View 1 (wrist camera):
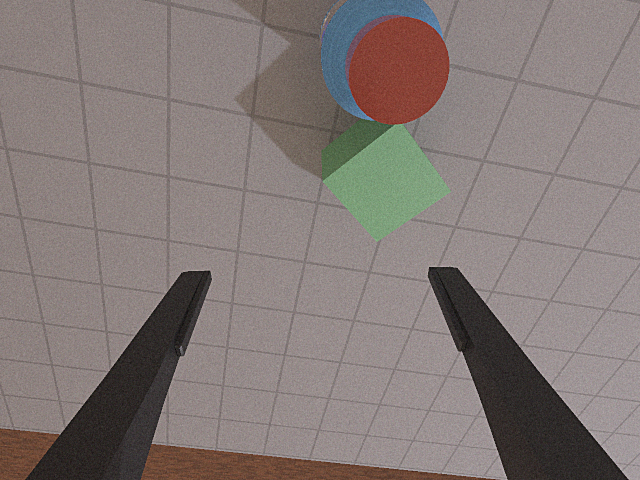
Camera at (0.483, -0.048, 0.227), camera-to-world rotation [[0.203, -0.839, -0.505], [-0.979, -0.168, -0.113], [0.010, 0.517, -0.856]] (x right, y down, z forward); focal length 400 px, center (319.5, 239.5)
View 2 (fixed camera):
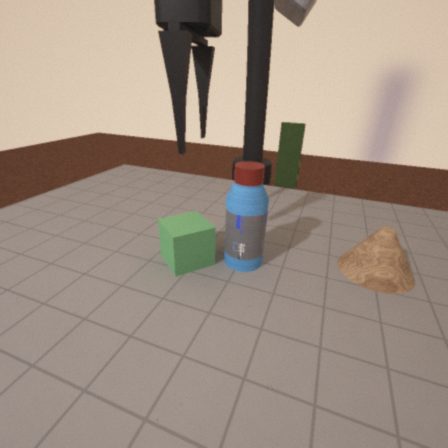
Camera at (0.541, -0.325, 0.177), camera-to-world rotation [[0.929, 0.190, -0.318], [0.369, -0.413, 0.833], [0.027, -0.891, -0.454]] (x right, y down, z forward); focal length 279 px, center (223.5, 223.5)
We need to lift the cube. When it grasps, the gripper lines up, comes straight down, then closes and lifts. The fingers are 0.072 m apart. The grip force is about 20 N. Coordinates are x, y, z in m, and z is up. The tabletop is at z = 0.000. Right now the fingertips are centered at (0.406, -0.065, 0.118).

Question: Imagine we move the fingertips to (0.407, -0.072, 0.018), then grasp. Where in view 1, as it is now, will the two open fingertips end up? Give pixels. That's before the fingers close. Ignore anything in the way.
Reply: (264, 166) and (396, 164)

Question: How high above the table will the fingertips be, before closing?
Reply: 0.018 m

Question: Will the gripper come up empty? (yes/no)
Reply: yes

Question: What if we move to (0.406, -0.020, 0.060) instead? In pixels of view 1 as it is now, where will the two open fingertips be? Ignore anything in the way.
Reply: (137, 180) and (299, 177)

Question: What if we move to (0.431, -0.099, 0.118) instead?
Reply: (328, 228) and (559, 224)

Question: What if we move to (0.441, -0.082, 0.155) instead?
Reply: (261, 259) and (595, 253)
